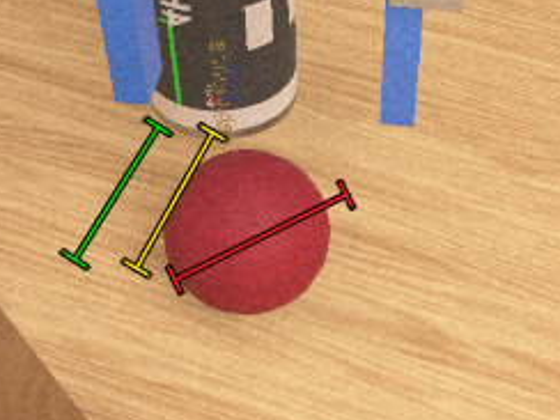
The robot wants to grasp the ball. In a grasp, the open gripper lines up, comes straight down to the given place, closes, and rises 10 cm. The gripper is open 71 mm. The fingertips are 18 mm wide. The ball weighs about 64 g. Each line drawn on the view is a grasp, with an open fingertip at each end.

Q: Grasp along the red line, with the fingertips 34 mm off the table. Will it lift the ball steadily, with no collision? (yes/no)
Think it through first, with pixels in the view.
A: Open fingertips: (174, 279) and (346, 194)
Way in: clear.
The fingers overlap it by 25 mm from their tips.
Width at the pads: 57 mm
Once gripped, the pads press on it about 15° from head-on.
Weight: about 64 g
Center of mass: (247, 232), 9 mm horizontally from the middle of where it's gripped
The pads can hold that.
Answer: yes
